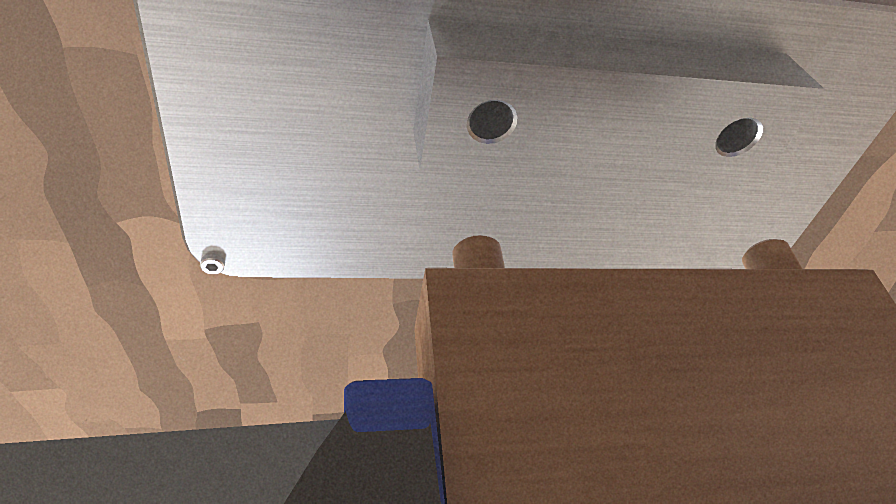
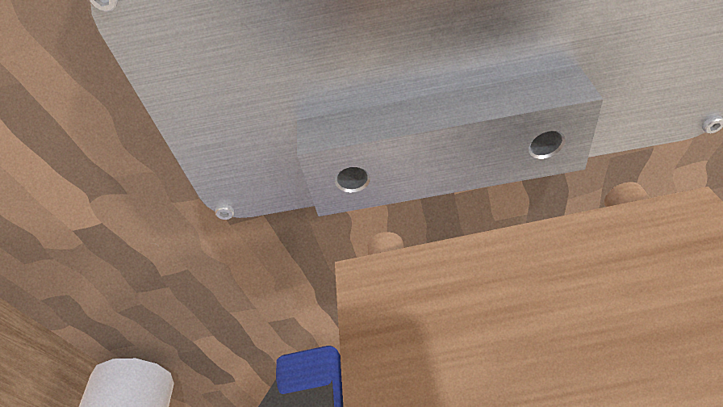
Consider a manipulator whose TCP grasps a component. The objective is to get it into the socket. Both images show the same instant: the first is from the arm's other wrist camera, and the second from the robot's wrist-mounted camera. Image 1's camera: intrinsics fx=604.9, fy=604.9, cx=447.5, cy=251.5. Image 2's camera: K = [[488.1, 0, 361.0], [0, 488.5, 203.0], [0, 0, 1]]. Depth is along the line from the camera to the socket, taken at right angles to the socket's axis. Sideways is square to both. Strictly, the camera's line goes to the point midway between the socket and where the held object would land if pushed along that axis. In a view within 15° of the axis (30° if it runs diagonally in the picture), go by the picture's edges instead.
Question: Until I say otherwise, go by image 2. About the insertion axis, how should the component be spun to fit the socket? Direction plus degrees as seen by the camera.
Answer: CW 2°

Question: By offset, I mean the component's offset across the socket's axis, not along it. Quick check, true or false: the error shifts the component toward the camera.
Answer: True

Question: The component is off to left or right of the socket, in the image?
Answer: Right

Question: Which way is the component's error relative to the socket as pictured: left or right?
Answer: Right

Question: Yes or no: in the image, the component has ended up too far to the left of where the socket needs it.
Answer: No

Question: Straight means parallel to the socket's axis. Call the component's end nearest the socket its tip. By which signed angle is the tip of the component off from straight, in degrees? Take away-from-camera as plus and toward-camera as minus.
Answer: +6°

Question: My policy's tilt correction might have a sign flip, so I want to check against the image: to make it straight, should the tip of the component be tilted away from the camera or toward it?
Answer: The tip should be tilted toward the camera.

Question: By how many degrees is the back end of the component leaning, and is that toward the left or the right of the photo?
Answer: 2°, toward the right.

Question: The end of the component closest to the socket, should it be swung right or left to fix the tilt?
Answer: It should be swung right.

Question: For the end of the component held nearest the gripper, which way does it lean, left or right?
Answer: right

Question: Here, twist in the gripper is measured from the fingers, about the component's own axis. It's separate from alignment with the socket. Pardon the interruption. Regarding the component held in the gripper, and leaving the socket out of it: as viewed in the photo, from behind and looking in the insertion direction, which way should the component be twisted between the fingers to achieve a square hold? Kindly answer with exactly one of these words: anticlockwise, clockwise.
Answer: anticlockwise

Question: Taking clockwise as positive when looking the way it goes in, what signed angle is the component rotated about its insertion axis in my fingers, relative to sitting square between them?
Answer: 2°
